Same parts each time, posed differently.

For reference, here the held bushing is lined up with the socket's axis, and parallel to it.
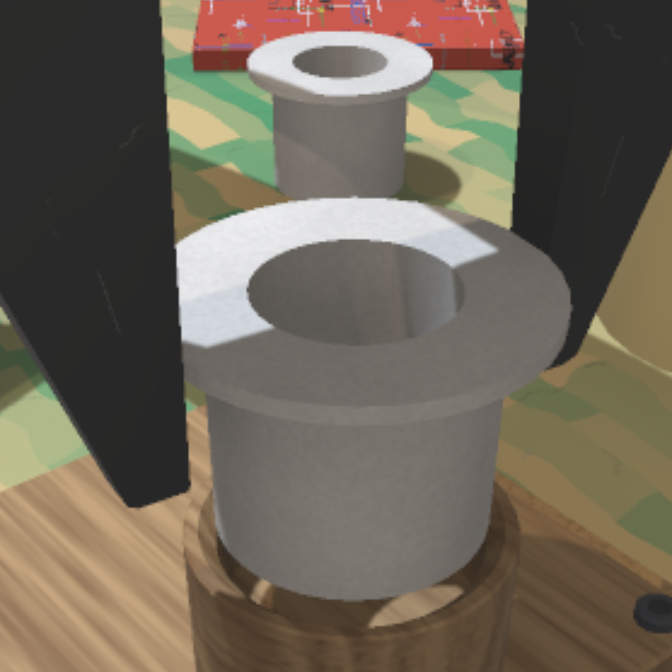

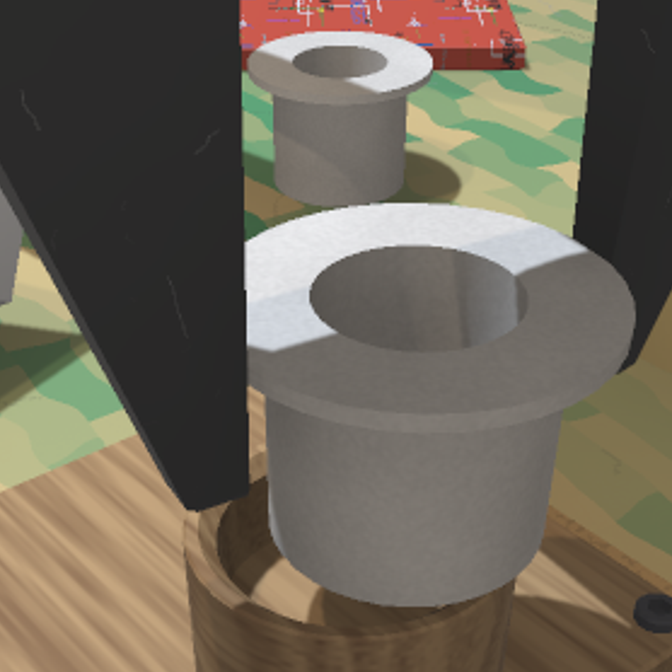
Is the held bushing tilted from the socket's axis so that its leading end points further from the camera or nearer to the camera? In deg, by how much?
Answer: 0°
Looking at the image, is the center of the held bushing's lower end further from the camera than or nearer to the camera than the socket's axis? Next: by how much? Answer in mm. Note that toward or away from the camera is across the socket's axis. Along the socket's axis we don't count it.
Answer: Nearer, 0.3 mm
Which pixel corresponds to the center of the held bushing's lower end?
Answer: (405, 514)
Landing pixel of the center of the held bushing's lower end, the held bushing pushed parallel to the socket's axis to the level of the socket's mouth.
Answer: (405, 525)
